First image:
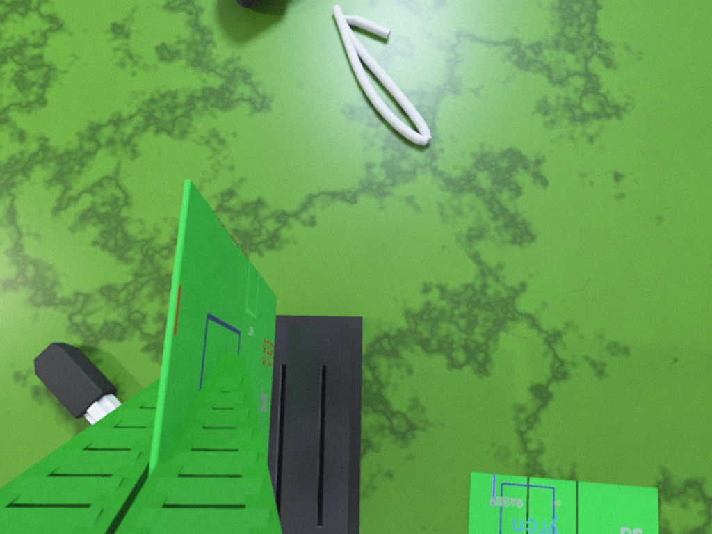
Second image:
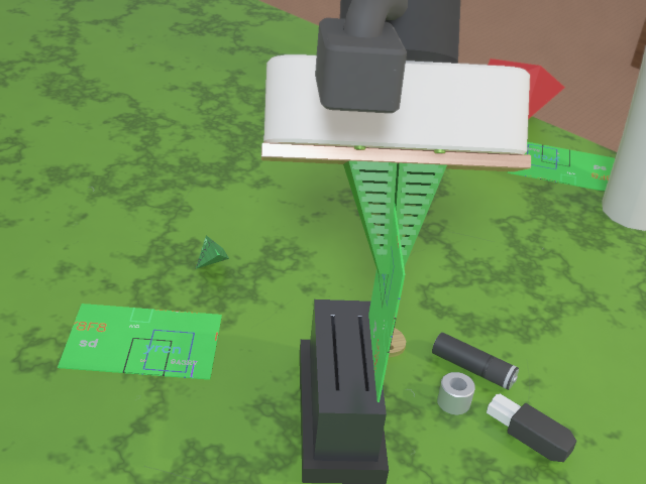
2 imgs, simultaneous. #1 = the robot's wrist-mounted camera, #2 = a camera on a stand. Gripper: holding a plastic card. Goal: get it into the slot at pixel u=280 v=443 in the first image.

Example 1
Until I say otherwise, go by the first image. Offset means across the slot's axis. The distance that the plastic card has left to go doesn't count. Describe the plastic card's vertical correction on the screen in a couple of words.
Move it down
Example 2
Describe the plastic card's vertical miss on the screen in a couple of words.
Too far up
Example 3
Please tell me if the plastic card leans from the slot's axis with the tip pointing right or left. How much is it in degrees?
1° left
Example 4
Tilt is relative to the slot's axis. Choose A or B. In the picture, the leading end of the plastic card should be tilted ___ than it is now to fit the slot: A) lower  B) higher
B
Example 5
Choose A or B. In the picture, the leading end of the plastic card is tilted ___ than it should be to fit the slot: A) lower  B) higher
A
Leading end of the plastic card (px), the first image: (270, 379)
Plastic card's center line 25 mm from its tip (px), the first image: (255, 377)
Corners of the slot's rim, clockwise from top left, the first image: (281, 367), (285, 367), (279, 523), (274, 523)
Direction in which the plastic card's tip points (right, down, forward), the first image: [-0.02, 0.27, 0.96]
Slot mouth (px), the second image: (363, 351)
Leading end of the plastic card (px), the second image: (373, 356)
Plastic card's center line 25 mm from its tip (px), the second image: (379, 323)
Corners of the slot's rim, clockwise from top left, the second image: (358, 317), (361, 317), (369, 389), (365, 389)
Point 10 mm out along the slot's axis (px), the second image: (365, 337)
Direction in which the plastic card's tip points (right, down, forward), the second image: [-0.08, 0.72, 0.69]
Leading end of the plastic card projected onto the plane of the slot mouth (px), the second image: (369, 385)
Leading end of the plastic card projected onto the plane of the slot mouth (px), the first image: (280, 374)
